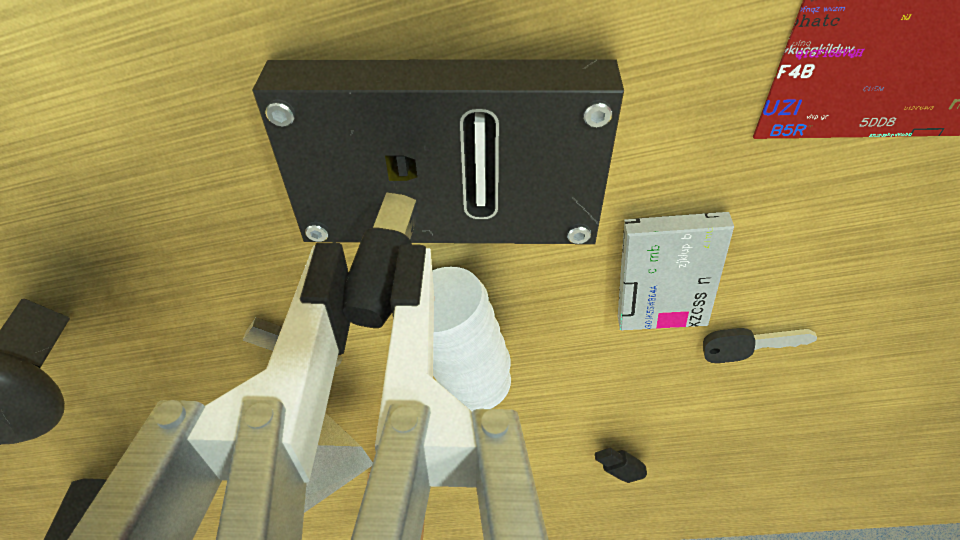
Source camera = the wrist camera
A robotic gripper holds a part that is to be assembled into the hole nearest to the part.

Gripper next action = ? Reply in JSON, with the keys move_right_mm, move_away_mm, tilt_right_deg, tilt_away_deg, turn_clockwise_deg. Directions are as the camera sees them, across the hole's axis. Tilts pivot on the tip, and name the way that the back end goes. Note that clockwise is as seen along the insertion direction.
{"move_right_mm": -1.9, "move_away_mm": -0.8, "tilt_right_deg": 8, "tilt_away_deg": -10, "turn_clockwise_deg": -1}
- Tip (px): [403, 204]
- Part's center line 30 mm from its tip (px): [366, 307]
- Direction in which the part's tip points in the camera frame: [0.20, -0.81, 0.55]
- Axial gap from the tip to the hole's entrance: 12.5 mm
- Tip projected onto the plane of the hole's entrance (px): [408, 172]
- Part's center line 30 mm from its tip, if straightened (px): [387, 299]
